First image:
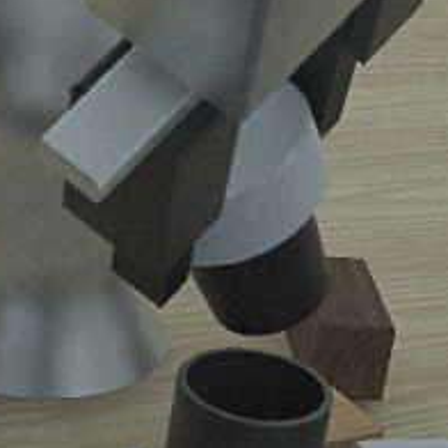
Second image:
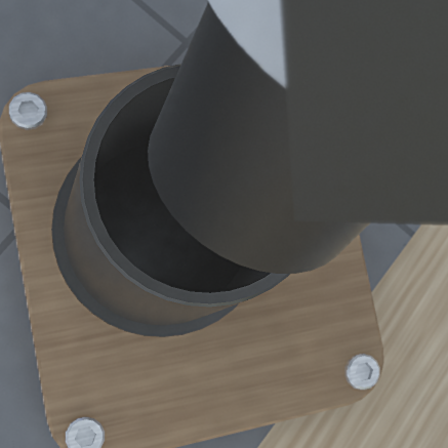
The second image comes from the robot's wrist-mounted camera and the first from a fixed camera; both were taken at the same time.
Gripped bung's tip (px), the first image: (270, 289)
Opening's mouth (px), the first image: (255, 384)
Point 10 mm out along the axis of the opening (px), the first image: (262, 344)
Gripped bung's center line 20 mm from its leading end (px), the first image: (244, 225)
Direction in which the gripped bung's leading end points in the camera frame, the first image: [0.30, 0.68, 0.67]
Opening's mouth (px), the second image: (208, 181)
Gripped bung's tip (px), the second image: (254, 180)
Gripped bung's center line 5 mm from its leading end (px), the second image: (272, 154)
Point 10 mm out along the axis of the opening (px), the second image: (221, 167)
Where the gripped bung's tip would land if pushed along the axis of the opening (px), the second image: (221, 208)
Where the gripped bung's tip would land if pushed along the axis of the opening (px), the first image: (254, 375)

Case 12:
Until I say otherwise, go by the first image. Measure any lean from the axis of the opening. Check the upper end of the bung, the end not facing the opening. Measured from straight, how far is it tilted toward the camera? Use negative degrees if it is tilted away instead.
23°

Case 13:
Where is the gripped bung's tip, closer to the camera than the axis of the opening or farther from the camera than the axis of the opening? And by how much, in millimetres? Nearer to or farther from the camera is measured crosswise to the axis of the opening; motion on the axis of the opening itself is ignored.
4.2 mm farther

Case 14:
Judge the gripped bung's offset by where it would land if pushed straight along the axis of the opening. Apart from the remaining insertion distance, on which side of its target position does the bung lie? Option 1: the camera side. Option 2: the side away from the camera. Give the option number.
2

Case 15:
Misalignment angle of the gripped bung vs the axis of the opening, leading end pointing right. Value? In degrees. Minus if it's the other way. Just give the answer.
22

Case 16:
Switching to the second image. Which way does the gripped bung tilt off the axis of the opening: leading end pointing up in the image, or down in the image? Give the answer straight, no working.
Down
